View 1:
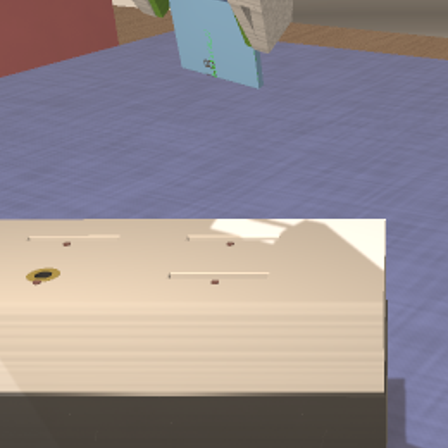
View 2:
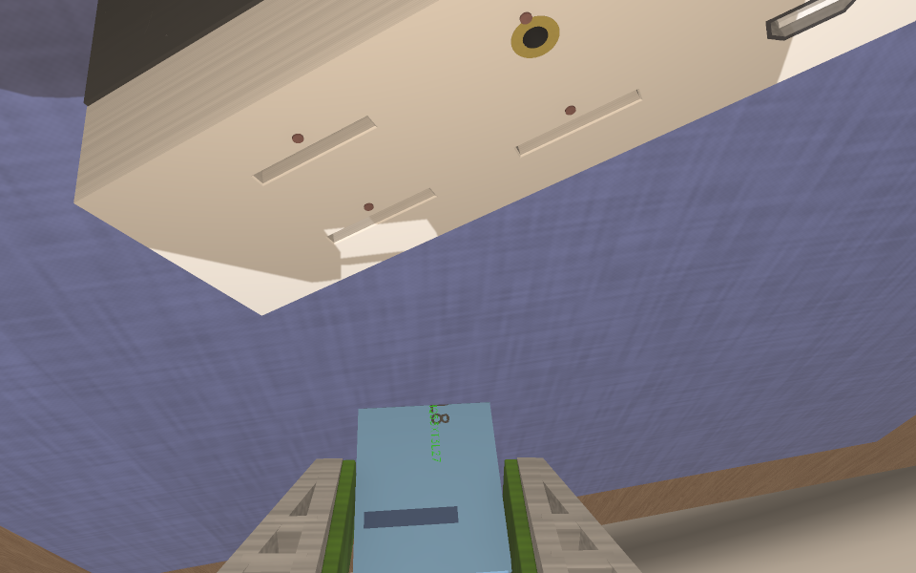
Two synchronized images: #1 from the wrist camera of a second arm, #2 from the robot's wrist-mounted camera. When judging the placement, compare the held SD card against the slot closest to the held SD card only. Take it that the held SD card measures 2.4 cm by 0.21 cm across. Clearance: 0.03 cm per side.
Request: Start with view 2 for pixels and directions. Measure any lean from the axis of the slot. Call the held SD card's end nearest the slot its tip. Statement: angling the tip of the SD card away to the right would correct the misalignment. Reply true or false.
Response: false

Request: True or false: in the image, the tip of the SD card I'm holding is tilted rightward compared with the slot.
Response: True

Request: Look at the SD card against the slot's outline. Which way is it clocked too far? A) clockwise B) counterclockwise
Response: A

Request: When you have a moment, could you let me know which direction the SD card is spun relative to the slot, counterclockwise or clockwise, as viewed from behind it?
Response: Clockwise

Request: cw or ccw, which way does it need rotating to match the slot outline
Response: ccw

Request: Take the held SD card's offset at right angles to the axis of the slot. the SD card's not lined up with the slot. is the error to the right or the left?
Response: to the right

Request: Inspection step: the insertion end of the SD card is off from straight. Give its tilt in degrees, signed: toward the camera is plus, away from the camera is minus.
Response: -14°

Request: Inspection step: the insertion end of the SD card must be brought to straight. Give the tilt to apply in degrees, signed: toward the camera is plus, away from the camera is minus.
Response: 14°

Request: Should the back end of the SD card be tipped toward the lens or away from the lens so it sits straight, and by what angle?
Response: Away from the lens, 14°

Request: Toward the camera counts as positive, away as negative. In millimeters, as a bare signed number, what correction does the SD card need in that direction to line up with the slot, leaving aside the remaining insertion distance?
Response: 5.7

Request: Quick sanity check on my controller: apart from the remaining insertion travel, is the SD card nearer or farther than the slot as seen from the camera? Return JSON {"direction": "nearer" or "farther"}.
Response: {"direction": "farther"}
